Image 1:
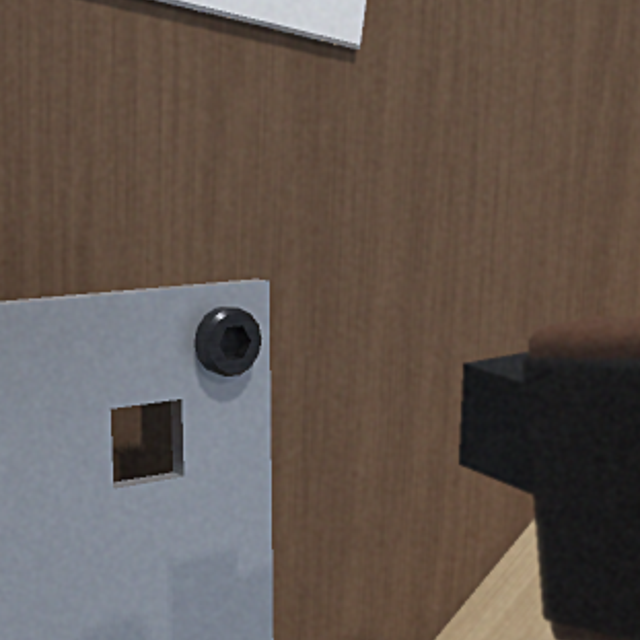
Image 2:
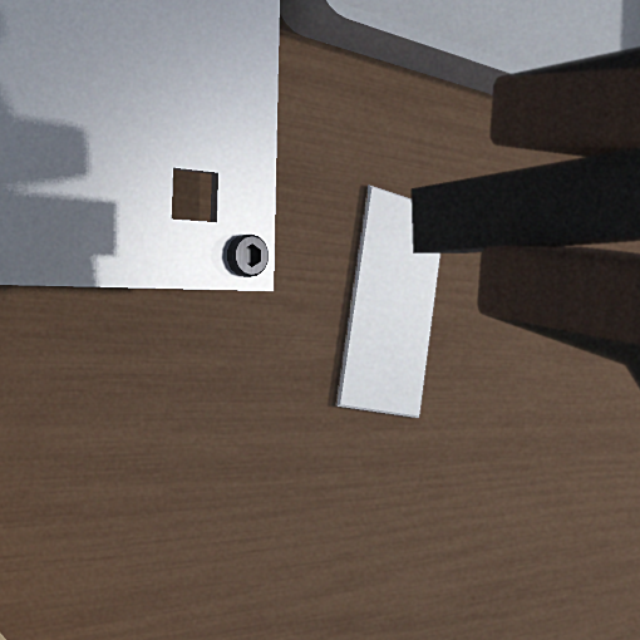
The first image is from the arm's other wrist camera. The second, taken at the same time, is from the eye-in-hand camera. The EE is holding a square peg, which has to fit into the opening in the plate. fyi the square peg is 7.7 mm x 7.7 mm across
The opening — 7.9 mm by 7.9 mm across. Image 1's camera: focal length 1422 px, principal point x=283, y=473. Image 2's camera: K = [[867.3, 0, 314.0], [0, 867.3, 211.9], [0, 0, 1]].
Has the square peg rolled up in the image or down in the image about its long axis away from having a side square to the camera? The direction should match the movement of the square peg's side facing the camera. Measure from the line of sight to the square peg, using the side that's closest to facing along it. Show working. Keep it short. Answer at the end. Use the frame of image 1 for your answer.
Across its tip, its midline runs from x=494, y=454 to x=500, y=355
Square to the camera, that would run from x=479, y=453 to x=515, y=356
So it's rolled about 23° down in the image
=> down
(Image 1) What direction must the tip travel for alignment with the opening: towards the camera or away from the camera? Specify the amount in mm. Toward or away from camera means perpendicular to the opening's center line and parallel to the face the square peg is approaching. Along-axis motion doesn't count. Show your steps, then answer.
Image 1: tip at x=497, y=405, opening at x=148, y=443
Image 2: tip at x=435, y=221, opening at x=195, y=195
Let g be the gap along the axis, d the offset away from image 1's camera, and s the offset downward in image 1
s ≈ -11.6 mm
In image 1 it looks 23.2 mm out along the axis: 0.52 g + 0.85 d + 0.07 s = 23.2
In image 2 it looks 27.7 mm out along the axis: 0.48 g - 0.5 d - 0.72 s = 27.7
Solving: g = 42.6 mm, d = 2.2 mm
=> 2.2 mm towards
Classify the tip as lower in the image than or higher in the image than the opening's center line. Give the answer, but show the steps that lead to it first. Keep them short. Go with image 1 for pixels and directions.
Tip at x=497, y=405, opening at x=148, y=443
Gap along the axis ≈ 42.7 mm
Pushed straight in, it lands at x=198, y=335
Its miss has a component of 118.2 px up in the image
Scale that way ≈ 10.22 px/mm
Offset = 118.2 / 10.22 = 11.6 mm
=> higher
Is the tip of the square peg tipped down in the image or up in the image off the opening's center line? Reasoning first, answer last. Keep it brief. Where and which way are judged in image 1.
Tip at x=497, y=405
10 mm back along its center line: x=595, y=439
If it were straight, that would be at x=597, y=428
The difference has a component of 11.0 px down in the image
At about 14.6 px/mm, that's 11.0 / 14.6 = 0.8 mm
Its rear end leans asin(0.8 / 10) = 5° that way, so its tip points up in the image
=> up
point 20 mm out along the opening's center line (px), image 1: x=261, y=485
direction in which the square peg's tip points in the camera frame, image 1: [-0.56, -0.27, 0.79]
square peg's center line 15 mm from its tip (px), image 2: x=525, y=210
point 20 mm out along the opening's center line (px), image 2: x=265, y=182
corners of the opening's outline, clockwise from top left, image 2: x=173, y=167, x=218, y=172, x=217, y=222, x=171, y=219
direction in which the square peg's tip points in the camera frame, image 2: [-0.52, 0.09, 0.85]
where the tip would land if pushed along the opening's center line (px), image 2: x=250, y=237
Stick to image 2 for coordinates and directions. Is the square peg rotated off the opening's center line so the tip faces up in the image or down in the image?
down
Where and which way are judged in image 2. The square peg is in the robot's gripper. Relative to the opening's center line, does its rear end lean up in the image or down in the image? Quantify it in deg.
2 deg up
